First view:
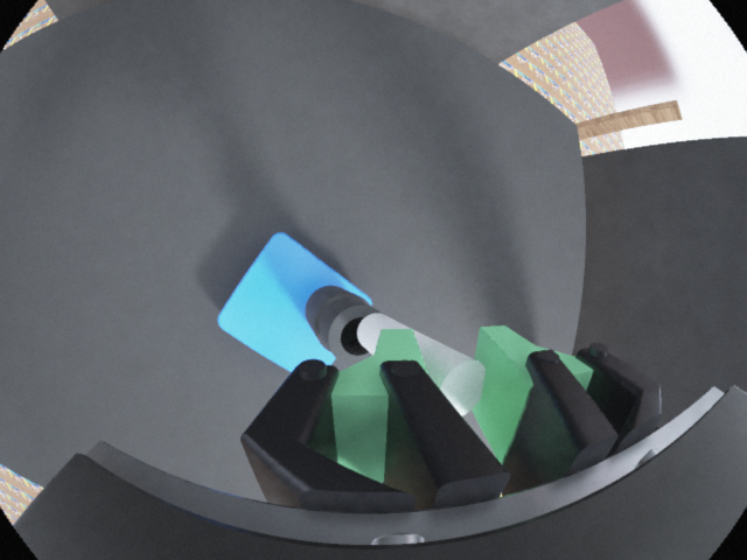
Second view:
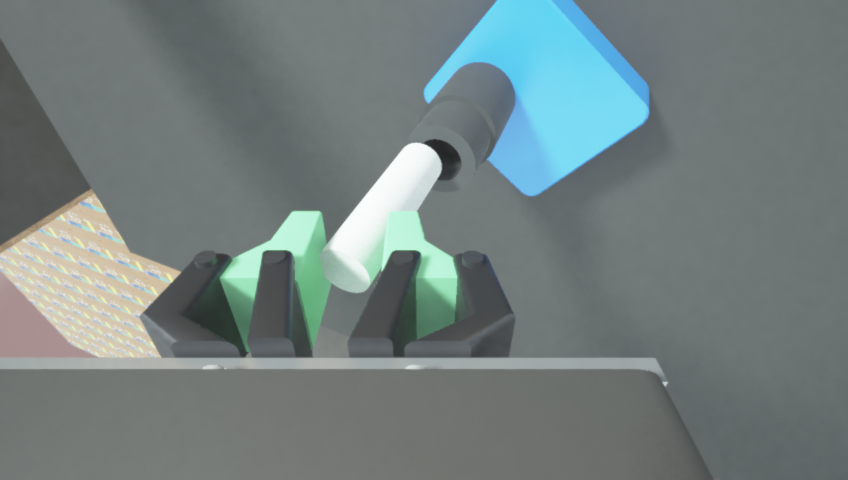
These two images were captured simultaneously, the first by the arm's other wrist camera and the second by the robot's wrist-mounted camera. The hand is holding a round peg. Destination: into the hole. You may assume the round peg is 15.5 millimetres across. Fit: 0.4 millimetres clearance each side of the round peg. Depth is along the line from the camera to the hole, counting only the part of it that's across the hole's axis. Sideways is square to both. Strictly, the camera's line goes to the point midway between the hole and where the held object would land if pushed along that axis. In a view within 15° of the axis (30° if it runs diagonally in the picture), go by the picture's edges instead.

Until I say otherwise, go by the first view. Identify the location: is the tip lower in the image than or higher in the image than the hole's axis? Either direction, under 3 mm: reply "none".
none
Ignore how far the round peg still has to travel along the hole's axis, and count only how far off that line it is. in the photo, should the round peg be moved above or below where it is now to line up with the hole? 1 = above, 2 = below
2
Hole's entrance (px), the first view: x=359, y=336
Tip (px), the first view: x=375, y=331
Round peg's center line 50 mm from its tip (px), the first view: x=451, y=382
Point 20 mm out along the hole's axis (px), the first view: x=379, y=353
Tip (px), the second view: x=420, y=163
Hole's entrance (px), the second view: x=438, y=160
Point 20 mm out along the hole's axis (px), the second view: x=417, y=193
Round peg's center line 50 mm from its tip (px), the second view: x=352, y=258
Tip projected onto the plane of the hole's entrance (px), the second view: x=421, y=161
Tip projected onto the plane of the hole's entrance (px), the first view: x=374, y=330
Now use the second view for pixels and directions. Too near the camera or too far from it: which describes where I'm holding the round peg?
Too far from it.
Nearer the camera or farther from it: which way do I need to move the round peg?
Nearer the camera.
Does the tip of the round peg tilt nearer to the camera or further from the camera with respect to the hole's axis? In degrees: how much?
0 deg
